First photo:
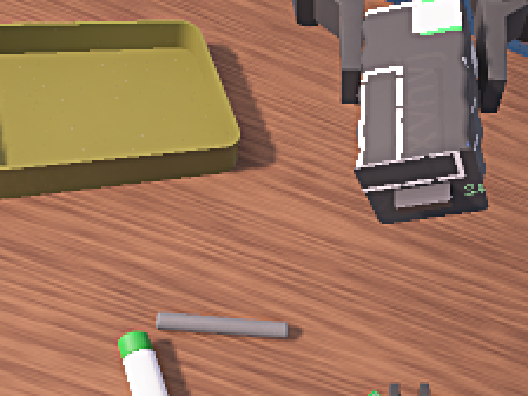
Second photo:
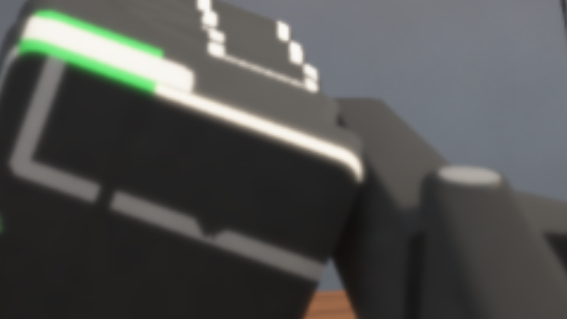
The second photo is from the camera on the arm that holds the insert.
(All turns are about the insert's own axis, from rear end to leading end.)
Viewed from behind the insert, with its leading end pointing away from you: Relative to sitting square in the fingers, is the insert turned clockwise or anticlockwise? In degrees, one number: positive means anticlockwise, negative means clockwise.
-19.4

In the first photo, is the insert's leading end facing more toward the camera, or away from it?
Toward

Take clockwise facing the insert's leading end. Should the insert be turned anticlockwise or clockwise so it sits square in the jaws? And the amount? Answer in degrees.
19.4° clockwise

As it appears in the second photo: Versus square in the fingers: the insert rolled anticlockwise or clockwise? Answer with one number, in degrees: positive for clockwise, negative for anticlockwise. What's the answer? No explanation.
19.4
